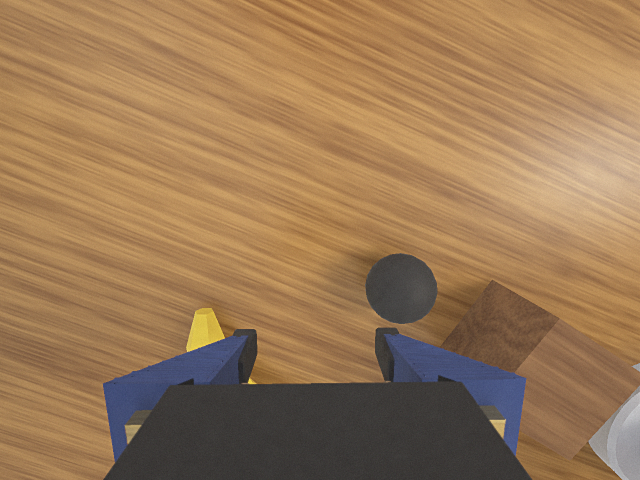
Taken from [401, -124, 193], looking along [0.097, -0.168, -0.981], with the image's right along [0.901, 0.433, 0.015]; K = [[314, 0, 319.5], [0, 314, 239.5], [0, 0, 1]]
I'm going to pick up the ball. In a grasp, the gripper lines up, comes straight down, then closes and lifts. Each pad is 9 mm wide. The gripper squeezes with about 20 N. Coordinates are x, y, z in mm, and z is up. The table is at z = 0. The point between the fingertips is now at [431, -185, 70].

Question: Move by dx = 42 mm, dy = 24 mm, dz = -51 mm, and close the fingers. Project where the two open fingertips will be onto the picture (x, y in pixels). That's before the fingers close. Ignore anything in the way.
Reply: [355, 291] and [440, 290]

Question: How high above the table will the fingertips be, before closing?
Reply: 20 mm

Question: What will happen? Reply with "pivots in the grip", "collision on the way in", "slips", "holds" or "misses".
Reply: holds

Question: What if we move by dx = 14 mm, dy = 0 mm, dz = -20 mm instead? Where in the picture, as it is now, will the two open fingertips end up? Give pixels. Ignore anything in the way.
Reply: [291, 332] and [392, 331]

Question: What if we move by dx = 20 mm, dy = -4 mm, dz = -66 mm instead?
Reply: [301, 306] and [379, 306]

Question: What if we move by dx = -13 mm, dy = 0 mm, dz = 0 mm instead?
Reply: [228, 329] and [347, 328]

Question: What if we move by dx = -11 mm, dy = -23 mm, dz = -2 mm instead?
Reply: [212, 374] and [326, 373]
